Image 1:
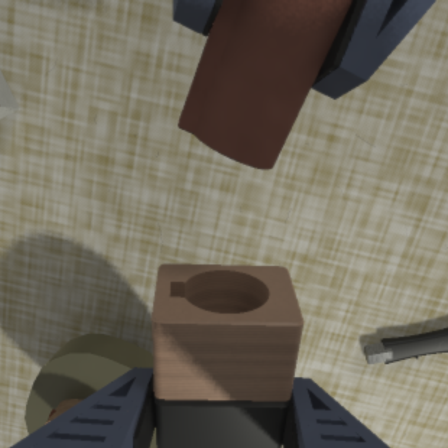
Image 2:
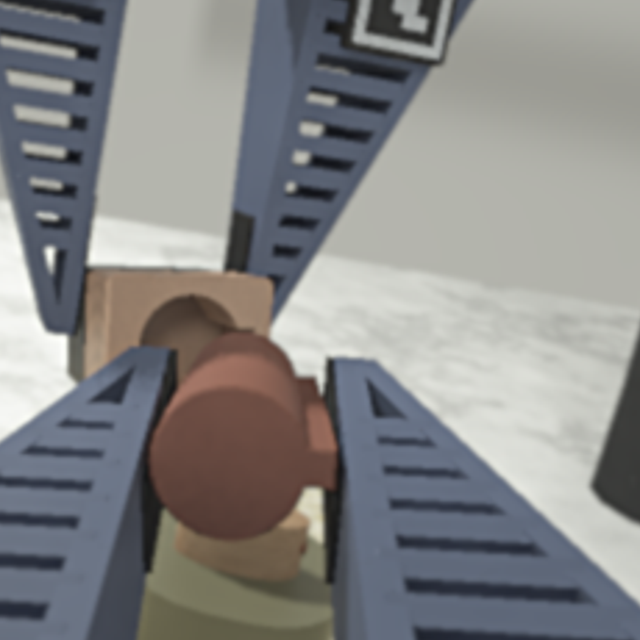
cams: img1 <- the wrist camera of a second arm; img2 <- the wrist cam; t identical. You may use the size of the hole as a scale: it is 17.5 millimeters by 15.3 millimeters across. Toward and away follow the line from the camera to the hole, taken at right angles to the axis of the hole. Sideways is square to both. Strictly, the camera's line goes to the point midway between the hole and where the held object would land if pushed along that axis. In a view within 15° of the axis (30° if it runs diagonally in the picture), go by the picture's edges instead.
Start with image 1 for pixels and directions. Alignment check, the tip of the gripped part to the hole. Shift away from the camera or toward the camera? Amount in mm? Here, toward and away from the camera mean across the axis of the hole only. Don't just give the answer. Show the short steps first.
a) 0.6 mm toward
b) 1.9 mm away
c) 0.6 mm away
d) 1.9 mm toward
Image 1: leading end at (232, 149), hole at (225, 290)
Image 2: leading end at (242, 385), hole at (190, 346)
Let g be the gap along the axis, d the offset away from image 1's camera, and s the offset to the right in image 1
s ≈ -0.3 mm
In image 1 it looks 21.1 mm out along the axis: 0.87 g + 0.49 d = 21.1
In image 2 it looks 1.7 mm across the axis (down is positive): 0.95 d + 0.33 s = 1.7
Solving: g = 23.2 mm, d = 1.9 mm
Answer: d
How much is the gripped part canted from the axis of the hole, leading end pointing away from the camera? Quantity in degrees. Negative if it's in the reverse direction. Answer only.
-3
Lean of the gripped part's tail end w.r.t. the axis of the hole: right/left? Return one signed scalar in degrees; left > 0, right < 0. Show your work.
Leading end at (232, 149)
10 mm back along its center line: (261, 79)
If it were straight, that would be at (237, 73)
The difference has a component of 25.1 px right
At about 7.18 px/mm, that's 25.1 / 7.18 = 3.5 mm
Its tail end leans asin(3.5 / 10) = 20° that way, so its leading end points left
Answer: -20
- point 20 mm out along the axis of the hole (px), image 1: (233, 174)
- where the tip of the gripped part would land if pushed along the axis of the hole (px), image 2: (191, 360)
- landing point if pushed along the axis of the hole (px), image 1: (224, 285)
